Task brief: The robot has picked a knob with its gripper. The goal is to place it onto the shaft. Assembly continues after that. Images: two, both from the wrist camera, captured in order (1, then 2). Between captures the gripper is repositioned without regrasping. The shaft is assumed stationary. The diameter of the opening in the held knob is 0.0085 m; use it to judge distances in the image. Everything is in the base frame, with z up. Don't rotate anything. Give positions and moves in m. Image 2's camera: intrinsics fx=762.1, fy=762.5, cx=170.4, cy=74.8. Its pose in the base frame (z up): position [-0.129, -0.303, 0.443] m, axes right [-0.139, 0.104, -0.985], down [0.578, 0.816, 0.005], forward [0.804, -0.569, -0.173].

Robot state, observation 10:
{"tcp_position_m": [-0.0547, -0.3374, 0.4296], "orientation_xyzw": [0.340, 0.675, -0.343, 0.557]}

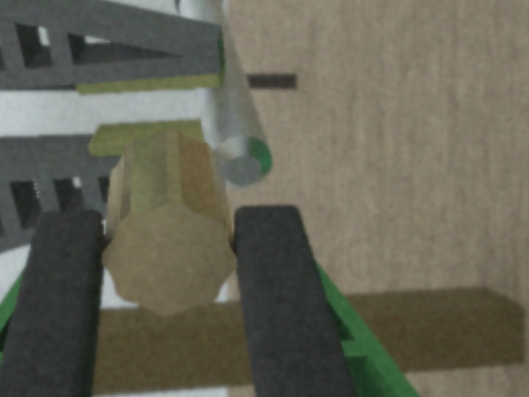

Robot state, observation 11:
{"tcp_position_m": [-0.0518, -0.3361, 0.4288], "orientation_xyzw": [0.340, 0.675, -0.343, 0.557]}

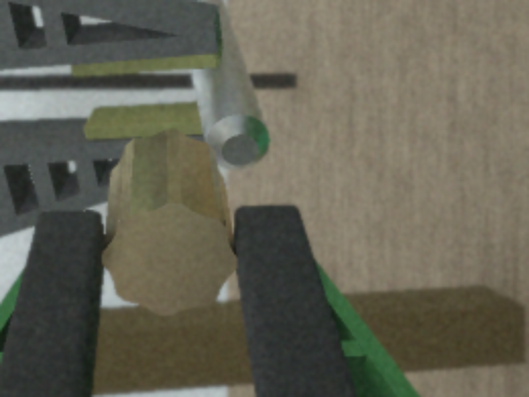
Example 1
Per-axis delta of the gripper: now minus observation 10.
[0.0029, 0.0013, -0.0008]
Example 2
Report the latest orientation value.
[0.340, 0.675, -0.343, 0.557]
